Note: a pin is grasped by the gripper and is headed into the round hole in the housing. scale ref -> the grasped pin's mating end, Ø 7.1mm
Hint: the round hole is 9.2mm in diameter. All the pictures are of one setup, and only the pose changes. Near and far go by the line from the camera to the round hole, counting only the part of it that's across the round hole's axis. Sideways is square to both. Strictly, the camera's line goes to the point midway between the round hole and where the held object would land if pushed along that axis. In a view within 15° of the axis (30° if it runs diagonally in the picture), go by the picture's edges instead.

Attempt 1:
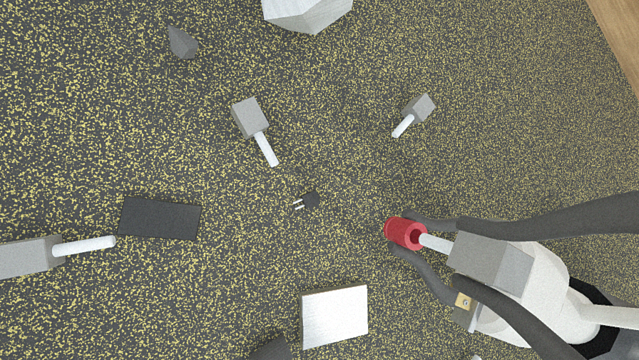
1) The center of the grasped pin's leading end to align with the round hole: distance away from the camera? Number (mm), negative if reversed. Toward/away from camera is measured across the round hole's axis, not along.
0.0
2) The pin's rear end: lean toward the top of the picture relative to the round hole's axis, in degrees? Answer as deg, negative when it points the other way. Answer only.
0
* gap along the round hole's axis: 5.6 mm

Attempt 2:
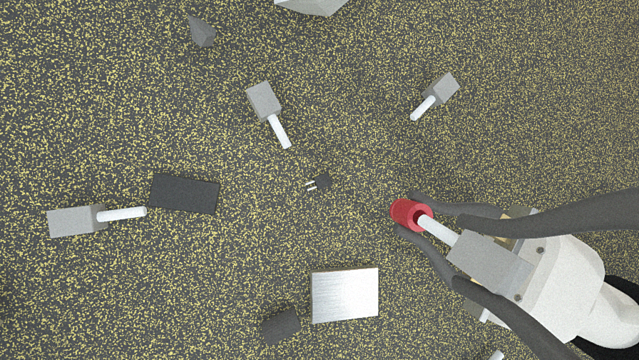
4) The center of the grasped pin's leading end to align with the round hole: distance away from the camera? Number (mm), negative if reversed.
+1.7
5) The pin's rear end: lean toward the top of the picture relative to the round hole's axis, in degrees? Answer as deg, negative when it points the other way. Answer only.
-10
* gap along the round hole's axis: 4.4 mm

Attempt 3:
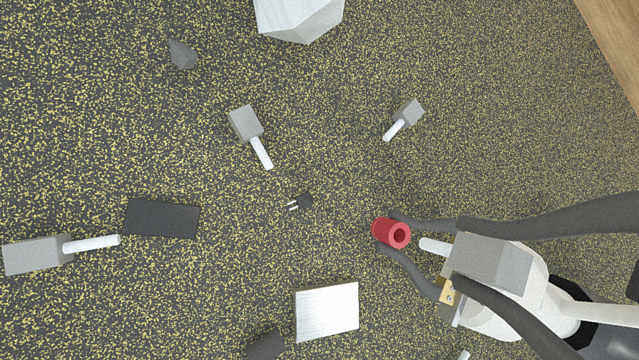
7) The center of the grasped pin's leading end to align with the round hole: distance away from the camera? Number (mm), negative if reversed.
-2.5
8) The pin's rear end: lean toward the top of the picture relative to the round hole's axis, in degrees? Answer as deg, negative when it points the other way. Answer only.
+4
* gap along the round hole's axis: 18.2 mm

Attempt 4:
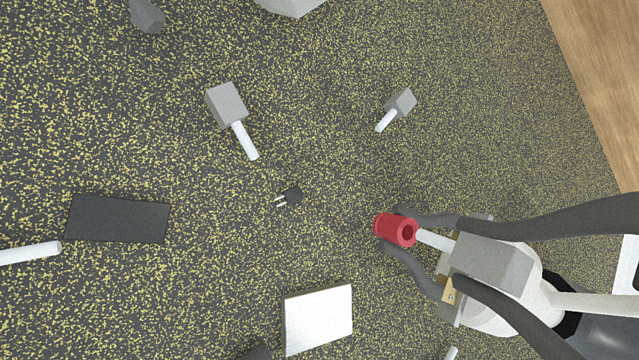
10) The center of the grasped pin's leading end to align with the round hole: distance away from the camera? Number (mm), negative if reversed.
-5.2
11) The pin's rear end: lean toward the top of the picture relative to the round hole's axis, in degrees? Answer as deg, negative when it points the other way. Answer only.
-4
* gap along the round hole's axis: 3.1 mm

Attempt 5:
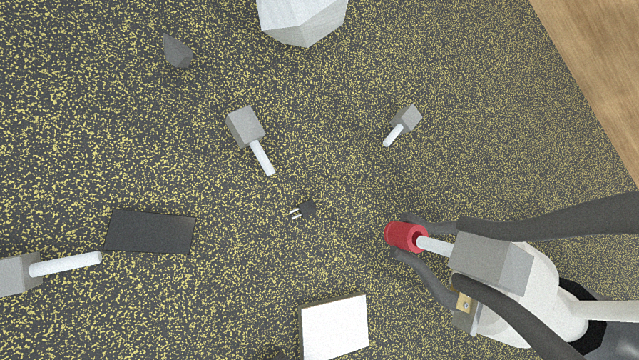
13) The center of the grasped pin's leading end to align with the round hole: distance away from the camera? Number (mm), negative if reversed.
+4.2
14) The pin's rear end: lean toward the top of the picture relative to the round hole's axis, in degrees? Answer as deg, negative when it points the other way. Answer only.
-2
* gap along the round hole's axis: 6.1 mm

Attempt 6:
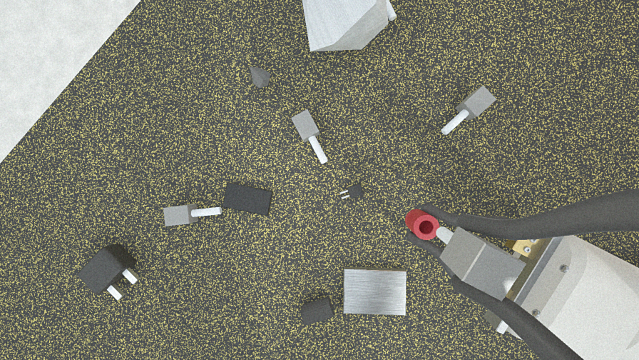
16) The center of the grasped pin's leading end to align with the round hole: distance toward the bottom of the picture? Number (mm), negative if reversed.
+2.9
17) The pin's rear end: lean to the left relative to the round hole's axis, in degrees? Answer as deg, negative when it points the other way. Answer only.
0
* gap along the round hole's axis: 22.7 mm

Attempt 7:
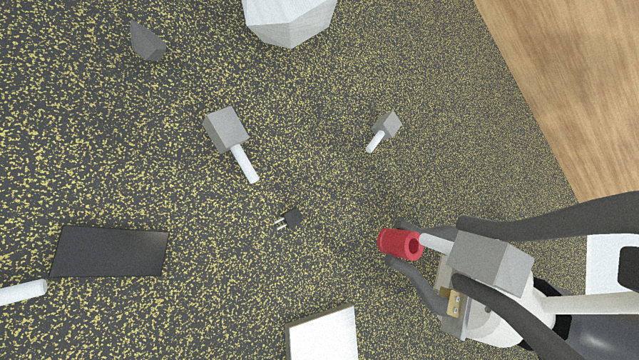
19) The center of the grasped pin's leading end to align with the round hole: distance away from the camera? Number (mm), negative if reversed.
-0.7
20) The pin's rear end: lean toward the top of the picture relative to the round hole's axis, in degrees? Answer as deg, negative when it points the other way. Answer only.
-8
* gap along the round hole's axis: 5.0 mm

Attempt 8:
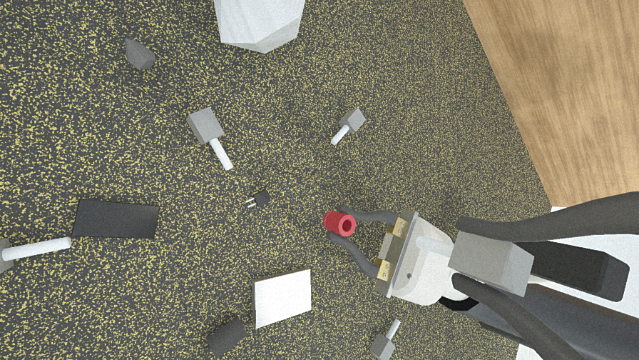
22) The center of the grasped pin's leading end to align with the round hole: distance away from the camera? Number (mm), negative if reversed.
-2.8
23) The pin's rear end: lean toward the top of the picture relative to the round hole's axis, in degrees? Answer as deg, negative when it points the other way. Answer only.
0
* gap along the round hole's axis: 62.8 mm
